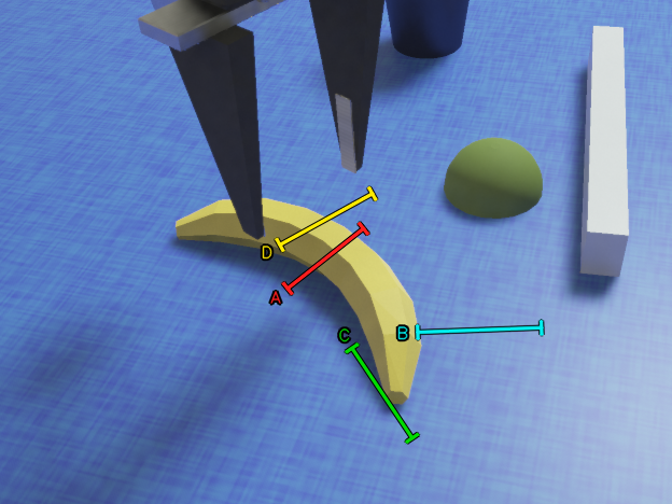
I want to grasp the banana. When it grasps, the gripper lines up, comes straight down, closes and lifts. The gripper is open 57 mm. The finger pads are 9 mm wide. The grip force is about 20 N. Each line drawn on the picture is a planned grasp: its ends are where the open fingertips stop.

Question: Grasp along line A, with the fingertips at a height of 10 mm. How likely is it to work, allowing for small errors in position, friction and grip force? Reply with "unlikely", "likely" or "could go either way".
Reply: likely
